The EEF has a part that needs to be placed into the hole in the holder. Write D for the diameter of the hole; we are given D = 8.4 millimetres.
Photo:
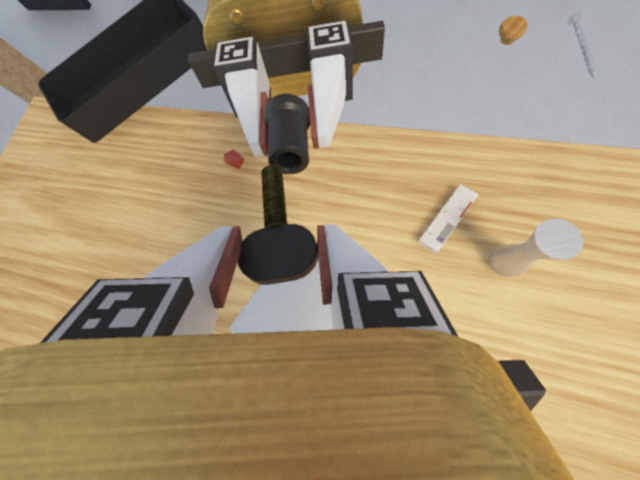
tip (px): x=271, y=171
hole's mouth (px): x=288, y=162
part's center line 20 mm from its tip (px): x=275, y=219
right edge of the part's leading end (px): x=282, y=171
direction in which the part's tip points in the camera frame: [-0.13, -0.90, 0.43]
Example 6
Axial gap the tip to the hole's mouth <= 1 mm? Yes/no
yes
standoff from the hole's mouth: 0.4 mm
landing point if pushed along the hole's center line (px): x=271, y=170
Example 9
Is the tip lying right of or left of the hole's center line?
left
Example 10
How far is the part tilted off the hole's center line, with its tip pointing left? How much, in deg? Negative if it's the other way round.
+4
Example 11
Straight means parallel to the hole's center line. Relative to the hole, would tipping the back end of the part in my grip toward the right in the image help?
No
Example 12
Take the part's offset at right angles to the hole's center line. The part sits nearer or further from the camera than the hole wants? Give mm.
Further, 4.9 mm.
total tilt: 4°
